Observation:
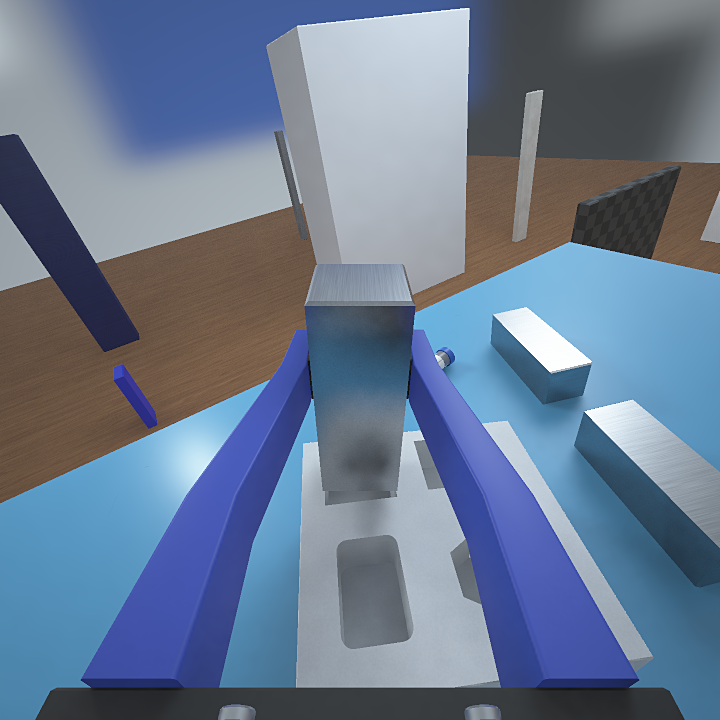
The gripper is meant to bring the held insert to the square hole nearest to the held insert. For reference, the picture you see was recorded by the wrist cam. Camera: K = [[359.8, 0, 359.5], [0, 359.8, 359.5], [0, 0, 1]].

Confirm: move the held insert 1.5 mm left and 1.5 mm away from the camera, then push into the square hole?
No. Swing the held insert's rear end 3° left, pivoting on its leading end. Turn it 6° counterclockwise, as seen from its rear end. Then make that move, and slide it straight in.
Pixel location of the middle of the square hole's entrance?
(357, 471)
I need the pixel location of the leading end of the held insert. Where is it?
(359, 462)
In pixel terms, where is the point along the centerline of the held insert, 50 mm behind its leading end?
(359, 390)
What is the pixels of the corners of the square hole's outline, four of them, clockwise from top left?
(323, 449), (385, 442), (397, 496), (325, 505)
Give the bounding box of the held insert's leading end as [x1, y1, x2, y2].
[325, 438, 394, 490]
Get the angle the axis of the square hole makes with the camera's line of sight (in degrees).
37°
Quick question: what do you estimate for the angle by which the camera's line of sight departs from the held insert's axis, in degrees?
39°
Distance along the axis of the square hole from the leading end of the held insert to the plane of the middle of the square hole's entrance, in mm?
9.3 mm
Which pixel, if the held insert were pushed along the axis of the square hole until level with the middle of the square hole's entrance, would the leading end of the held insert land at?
(360, 473)
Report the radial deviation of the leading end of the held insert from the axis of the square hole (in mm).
2.1 mm
